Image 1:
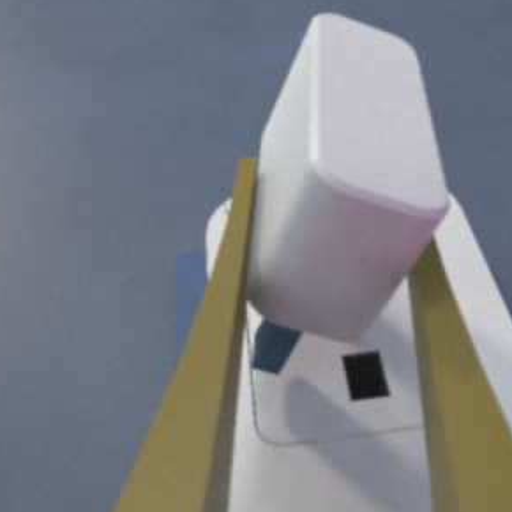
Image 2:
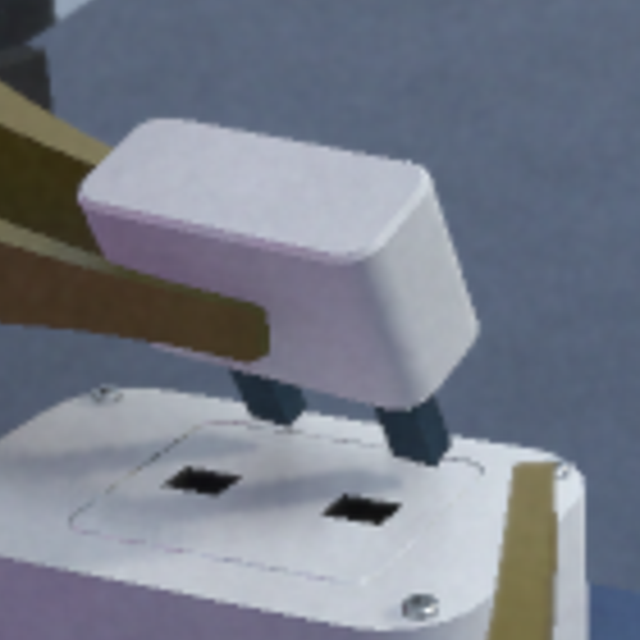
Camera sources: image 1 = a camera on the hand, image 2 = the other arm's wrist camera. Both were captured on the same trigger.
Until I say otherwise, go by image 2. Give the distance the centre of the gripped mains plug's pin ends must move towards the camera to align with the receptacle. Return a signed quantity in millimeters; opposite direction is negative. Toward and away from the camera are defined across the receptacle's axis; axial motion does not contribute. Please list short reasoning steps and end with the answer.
Image 2: bottom at (350, 433), receptacle at (280, 495)
Image 1: bottom at (269, 299), receptacle at (351, 317)
Let g be the gap along the axis, d the offset away from image 2's camera, and s the offset to the right in image 2
s ≈ 9.0 mm
In image 2 it looks 6.7 mm out along the axis: 0.9 g + 0.44 d - 0.01 s = 6.7
In image 1 it looks 2.3 mm out along the axis: 0.65 g - 0.52 d + 0.55 s = 2.3
Solving: g = 3.1 mm, d = 9.0 mm
So: 9.0

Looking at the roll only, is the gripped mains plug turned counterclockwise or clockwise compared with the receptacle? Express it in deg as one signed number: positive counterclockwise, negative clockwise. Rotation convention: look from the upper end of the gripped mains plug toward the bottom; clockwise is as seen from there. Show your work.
Across its bottom, its midline runs from (341, 444) to (359, 422)
Matched to the receptacle, that would run from (343, 445) to (357, 422)
So it's rolled about 8° clockwise
So: -8

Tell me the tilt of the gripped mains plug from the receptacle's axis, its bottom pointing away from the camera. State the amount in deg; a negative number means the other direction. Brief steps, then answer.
If it were straight, the gripped mains plug would be seen about 66° from end-on
It's seen about 48° from end-on
Its upper end leans 66 - 48 = 18° closer to the camera, so its bottom points farther from the camera
So: 18

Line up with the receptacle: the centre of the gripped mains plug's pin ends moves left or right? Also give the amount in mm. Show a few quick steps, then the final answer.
Bottom at (350, 433), receptacle at (280, 495)
Gap along the axis ≈ 3.1 mm
Pushed straight in, it lands at (352, 456)
Its miss has a component of 75.0 px right
Scale that way ≈ 8.28 px/mm
Offset = 75.0 / 8.28 = 9.1 mm
So: 9.1 mm left

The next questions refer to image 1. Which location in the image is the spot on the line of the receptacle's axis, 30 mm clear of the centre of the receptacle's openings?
(354, 166)

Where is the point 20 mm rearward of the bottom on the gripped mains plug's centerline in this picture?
(316, 207)

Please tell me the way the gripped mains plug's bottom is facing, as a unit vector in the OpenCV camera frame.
[-0.37, 0.75, 0.55]

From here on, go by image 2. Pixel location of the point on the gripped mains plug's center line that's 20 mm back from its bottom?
(301, 314)

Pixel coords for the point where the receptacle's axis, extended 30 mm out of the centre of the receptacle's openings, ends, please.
(257, 257)

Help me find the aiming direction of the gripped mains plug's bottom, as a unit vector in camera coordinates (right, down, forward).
[0.19, 0.68, 0.70]

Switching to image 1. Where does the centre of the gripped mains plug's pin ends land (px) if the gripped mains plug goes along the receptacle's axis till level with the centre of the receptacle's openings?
(270, 312)

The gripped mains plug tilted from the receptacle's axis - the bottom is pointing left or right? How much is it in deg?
23° left
